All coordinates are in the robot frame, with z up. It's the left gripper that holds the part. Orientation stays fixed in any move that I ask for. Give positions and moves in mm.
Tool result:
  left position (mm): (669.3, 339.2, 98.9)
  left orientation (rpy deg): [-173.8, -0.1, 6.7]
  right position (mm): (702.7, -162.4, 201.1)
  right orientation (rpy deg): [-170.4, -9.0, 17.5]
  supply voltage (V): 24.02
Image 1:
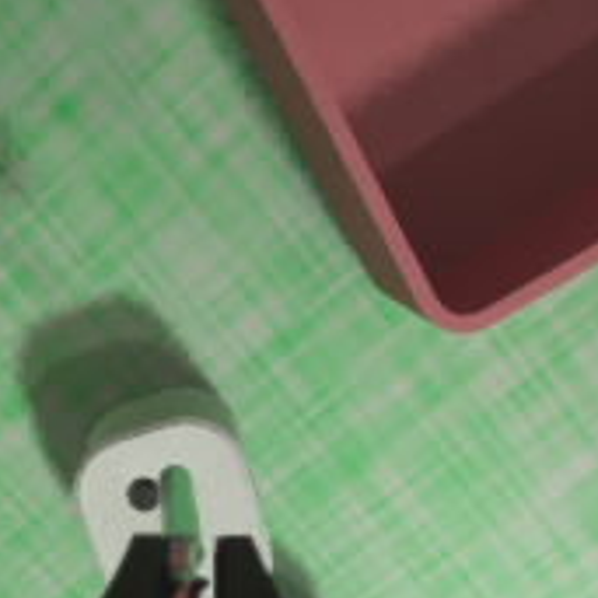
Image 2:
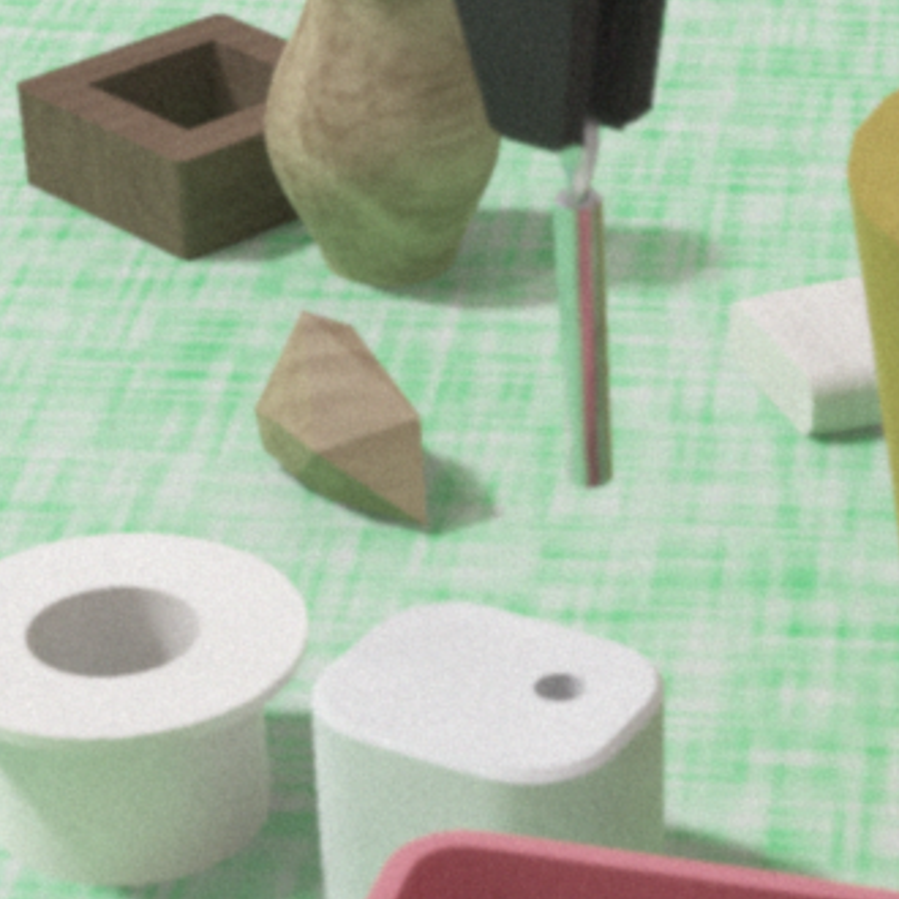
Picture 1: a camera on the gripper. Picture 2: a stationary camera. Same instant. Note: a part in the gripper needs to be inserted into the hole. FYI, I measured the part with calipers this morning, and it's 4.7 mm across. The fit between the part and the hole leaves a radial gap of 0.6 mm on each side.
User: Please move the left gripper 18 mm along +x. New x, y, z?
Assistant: (687.3, 339.2, 98.9)
